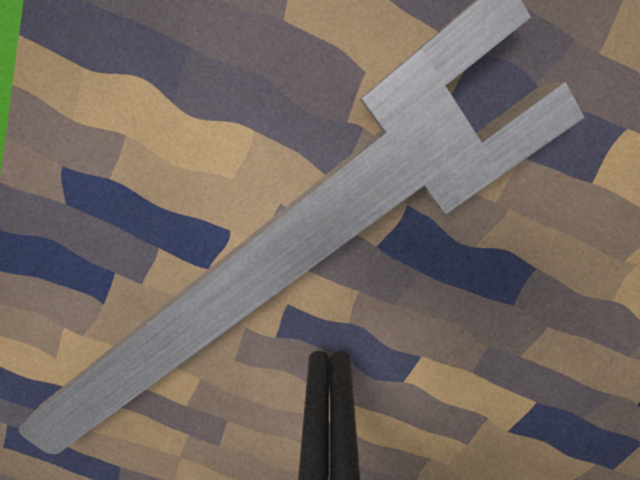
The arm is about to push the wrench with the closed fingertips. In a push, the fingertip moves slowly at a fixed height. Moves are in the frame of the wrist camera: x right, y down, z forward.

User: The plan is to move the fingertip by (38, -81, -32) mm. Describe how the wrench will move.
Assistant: It slides, and turns counterclockwise by about 15° (seen from above).

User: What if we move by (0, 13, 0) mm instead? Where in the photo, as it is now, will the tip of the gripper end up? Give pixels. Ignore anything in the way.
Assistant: (329, 408)

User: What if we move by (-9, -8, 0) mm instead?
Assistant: (301, 344)
